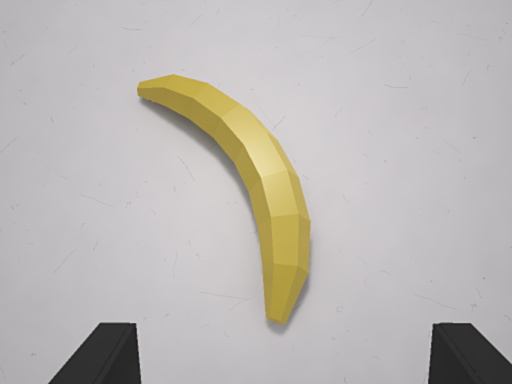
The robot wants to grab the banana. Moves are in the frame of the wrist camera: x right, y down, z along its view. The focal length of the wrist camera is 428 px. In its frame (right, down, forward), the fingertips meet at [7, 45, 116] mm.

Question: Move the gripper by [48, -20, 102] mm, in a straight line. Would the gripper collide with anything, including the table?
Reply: Yes.

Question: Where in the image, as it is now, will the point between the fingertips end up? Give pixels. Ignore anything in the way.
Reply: [365, 241]

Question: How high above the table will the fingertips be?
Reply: 14 mm
